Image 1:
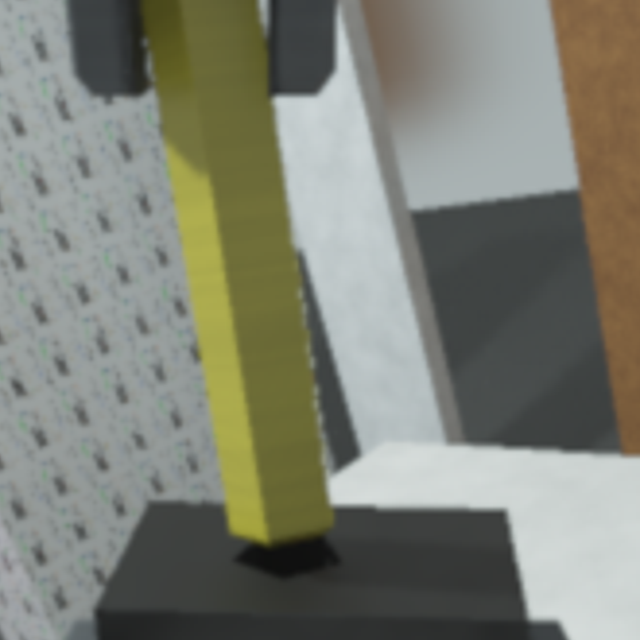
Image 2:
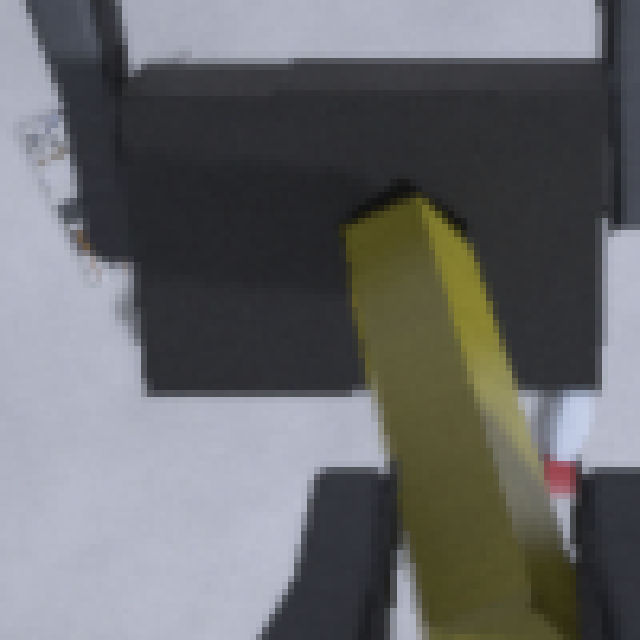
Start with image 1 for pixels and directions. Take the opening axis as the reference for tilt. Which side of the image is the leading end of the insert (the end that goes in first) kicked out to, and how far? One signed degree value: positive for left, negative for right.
-8°
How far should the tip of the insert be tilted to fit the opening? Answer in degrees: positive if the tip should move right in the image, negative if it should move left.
-8°
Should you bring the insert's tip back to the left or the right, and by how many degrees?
The left, 8°
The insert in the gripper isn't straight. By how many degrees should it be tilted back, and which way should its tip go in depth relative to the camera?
10°, tip away from the camera
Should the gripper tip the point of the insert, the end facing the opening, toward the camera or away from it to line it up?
Away from it
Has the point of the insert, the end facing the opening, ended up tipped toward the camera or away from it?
Toward the camera
